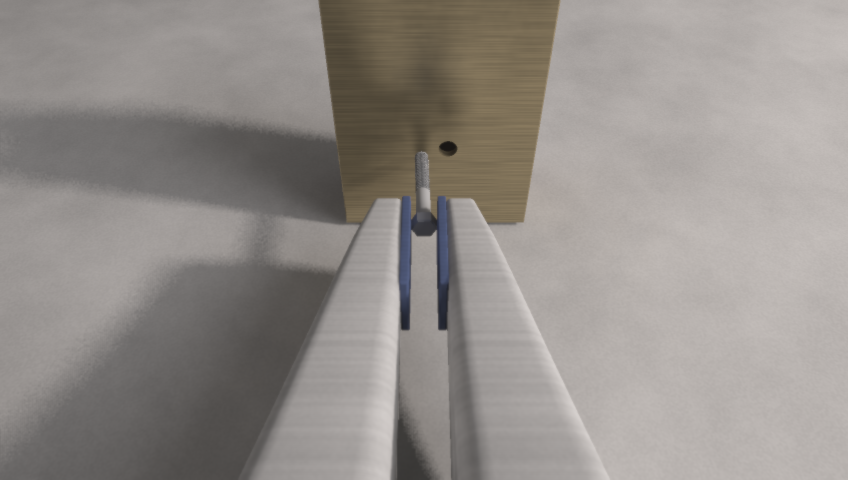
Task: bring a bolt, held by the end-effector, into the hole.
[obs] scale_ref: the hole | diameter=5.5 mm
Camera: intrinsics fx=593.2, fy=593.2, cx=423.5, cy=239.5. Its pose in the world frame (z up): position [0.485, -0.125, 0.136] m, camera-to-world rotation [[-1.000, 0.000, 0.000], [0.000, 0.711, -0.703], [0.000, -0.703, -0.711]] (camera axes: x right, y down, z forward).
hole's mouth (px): (447, 148)
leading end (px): (421, 156)
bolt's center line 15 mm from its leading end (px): (422, 191)
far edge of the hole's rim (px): (447, 156)
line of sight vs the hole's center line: 37°
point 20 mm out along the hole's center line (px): (450, 193)
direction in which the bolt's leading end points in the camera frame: [-0.03, -0.73, 0.69]
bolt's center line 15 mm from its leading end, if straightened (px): (421, 190)
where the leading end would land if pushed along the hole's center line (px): (421, 153)
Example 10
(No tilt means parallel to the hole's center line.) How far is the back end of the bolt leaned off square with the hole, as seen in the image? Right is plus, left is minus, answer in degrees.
2°
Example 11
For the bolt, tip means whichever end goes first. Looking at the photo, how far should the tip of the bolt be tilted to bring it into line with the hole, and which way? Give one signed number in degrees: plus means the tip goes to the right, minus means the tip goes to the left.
2°
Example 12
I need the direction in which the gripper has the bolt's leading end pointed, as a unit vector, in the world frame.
[0.03, -1.00, 0.02]
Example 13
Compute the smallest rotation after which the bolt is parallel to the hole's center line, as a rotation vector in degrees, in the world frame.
[1, 0, -2]
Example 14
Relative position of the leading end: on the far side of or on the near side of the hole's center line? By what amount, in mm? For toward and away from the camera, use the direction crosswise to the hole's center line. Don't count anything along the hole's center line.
1.4 mm to the far side
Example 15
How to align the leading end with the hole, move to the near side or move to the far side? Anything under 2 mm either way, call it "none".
none
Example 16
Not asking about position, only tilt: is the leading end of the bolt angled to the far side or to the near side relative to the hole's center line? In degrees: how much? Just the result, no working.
1° to the near side
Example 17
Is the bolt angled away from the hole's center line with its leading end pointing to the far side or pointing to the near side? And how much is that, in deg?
1° to the near side
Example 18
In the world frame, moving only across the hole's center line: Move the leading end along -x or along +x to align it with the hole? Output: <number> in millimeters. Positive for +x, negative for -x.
-7.8
